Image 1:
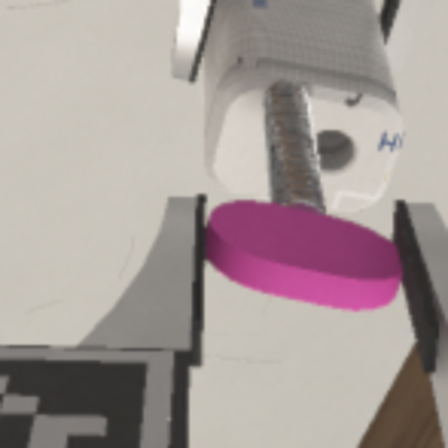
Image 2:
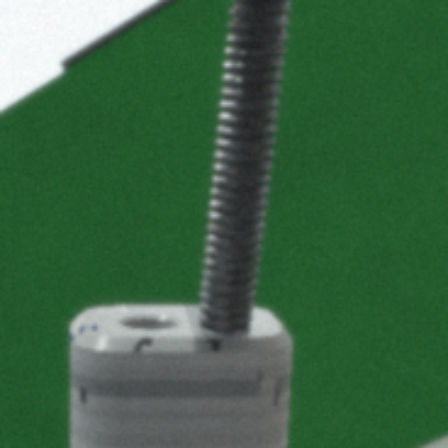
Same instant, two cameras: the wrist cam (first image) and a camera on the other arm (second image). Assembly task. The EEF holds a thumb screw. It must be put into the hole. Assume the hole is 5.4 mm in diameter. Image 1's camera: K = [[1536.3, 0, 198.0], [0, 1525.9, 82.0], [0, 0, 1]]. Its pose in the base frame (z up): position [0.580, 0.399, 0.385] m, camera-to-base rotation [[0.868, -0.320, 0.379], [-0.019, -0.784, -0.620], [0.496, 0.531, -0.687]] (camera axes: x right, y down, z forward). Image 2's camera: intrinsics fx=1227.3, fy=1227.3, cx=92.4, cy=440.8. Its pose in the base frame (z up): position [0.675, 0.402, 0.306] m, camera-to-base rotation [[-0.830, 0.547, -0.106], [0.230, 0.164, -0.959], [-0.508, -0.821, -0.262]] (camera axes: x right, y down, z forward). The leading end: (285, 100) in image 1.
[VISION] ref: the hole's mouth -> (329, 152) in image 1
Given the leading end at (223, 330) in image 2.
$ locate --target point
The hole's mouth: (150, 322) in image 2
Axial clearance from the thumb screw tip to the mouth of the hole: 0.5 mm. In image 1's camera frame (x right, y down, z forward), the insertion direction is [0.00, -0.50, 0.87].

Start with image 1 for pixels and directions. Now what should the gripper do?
Tilt the thumb screw's rear end 10° away from the viewer, pivoting on its leading end. Shift the thumb screw 4 mm to the right and 7 mm away from the viewer. Then slide it straight in.
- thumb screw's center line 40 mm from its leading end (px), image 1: (305, 270)
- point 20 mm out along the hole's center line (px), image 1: (345, 262)
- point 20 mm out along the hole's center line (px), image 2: (153, 102)
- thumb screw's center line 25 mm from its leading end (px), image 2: (256, 43)
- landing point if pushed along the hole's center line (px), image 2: (223, 336)
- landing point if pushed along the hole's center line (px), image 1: (285, 98)

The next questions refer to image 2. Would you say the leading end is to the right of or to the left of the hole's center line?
right

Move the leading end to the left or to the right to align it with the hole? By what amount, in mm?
left, 7 mm

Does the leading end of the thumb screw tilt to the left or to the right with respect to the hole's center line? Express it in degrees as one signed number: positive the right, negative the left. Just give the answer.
-4

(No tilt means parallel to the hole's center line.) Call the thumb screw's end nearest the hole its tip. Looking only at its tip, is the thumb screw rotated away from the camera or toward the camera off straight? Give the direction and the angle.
Away from the camera, 9°
